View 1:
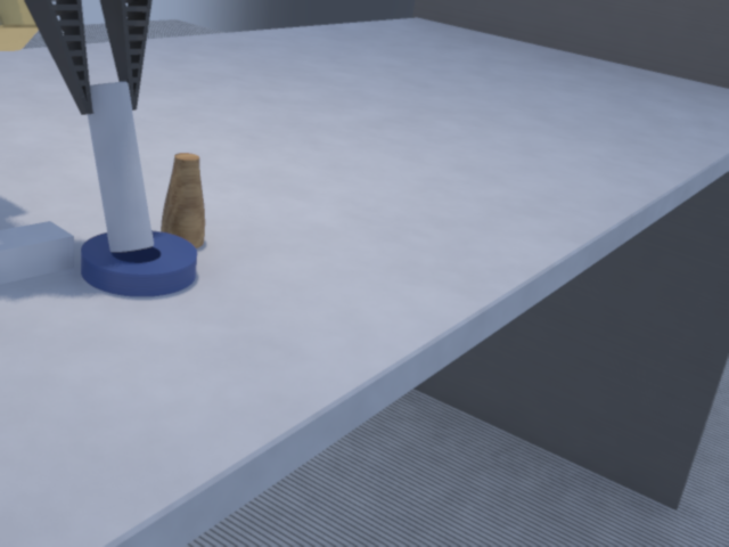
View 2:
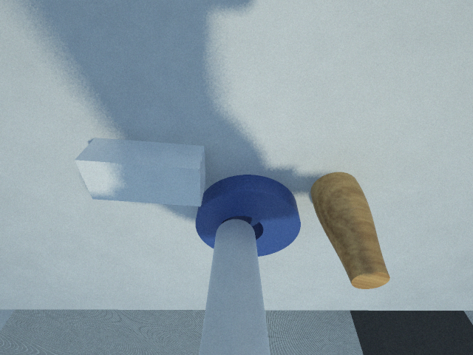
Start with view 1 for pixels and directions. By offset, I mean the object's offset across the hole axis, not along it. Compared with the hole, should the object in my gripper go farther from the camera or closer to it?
It should go farther from the camera.
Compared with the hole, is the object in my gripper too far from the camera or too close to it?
It's too close to the camera.
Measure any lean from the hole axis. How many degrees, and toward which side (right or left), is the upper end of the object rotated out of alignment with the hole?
11° to the left
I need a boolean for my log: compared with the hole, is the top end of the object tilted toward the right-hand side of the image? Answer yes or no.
no
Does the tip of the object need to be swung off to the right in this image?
No.
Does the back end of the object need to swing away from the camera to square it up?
No
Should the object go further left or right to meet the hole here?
right
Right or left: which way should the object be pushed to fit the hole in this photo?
It should be pushed to the right.
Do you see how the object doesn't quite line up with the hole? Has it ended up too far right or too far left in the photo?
It's ended up too far left.
